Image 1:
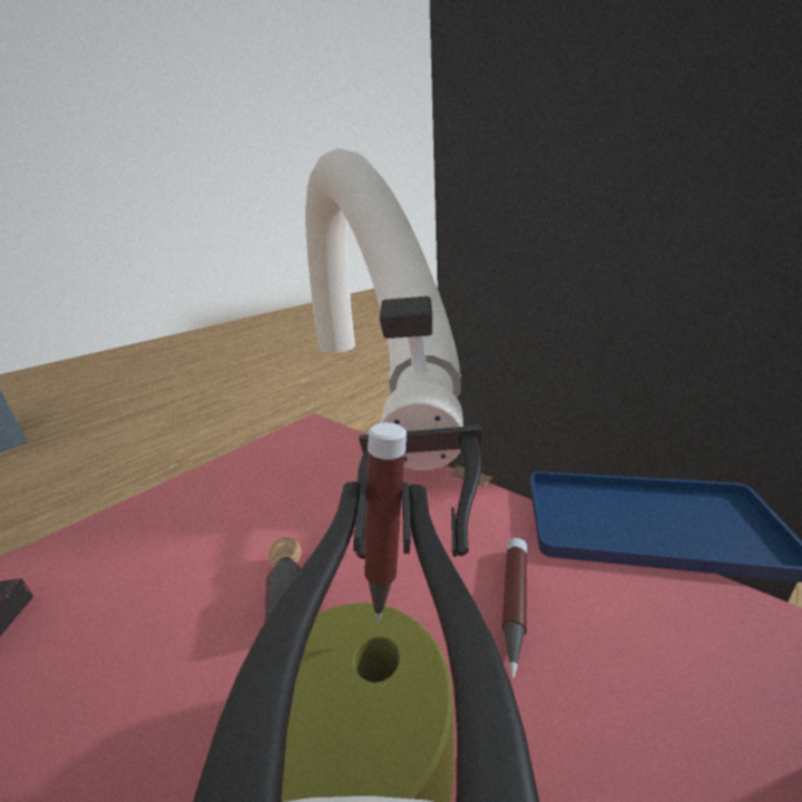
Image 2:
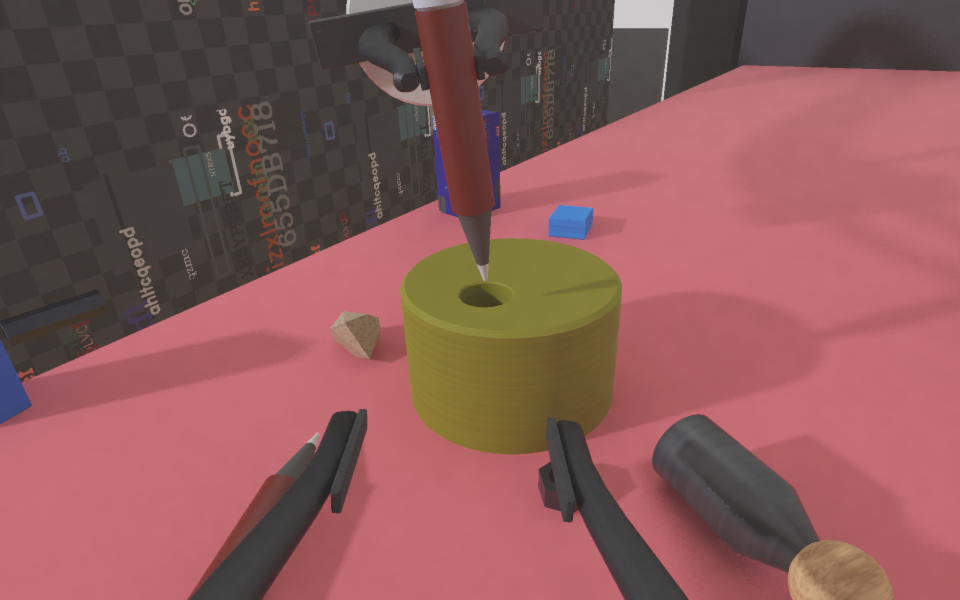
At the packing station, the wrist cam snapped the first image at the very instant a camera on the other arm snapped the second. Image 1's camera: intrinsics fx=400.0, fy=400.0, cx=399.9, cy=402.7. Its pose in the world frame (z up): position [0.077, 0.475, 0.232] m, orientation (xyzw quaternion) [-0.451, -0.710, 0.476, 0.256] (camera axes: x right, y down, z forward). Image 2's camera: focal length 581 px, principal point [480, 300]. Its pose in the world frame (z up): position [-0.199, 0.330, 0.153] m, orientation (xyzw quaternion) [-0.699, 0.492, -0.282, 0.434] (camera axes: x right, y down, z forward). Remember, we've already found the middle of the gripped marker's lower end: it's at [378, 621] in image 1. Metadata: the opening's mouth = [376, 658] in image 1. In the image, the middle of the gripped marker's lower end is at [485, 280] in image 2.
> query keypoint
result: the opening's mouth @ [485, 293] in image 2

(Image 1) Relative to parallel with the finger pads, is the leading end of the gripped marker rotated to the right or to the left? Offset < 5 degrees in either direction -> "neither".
neither

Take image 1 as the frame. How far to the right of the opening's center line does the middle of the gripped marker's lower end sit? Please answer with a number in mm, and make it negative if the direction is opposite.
2.9

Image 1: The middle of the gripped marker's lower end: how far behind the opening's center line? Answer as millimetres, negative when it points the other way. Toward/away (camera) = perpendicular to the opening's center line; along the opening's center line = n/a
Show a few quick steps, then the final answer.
Image 1: leading end at [378, 621], opening at [376, 658]
Image 2: leading end at [485, 280], opening at [485, 293]
Let g be the gap along the axis, d the offset away from image 1's camera, and s the offset to the right in image 1
s ≈ 2.9 mm
In image 1 it looks 14.0 mm out along the axis: 0.55 g + 0.83 d - 0.01 s = 14.0
In image 2 it looks 4.9 mm out along the axis: 0.89 g - 0.44 d - 0.13 s = 4.9
Solving: g = 10.8 mm, d = 9.8 mm
=> 9.8

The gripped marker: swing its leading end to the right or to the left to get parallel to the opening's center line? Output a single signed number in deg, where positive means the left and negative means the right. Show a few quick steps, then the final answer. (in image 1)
Leading end at [378, 621]
50 mm back along its center line: [382, 532]
If it were straight, that would be at [367, 539]
The difference has a component of 16.2 px to the right
At about 2.41 px/mm, that's 16.2 / 2.41 = 6.7 mm
Its tail end leans asin(6.7 / 50) = 8° that way, so its leading end points to the left
=> -8

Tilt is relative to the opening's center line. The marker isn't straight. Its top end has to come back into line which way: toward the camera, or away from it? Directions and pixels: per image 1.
toward

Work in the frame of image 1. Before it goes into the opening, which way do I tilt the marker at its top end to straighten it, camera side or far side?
Camera side
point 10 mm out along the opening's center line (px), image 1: [374, 643]
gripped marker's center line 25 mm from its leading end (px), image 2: [475, 216]
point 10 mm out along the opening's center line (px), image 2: [485, 269]
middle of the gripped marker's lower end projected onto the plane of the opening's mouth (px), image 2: [486, 306]
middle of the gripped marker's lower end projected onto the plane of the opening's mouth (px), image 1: [380, 636]
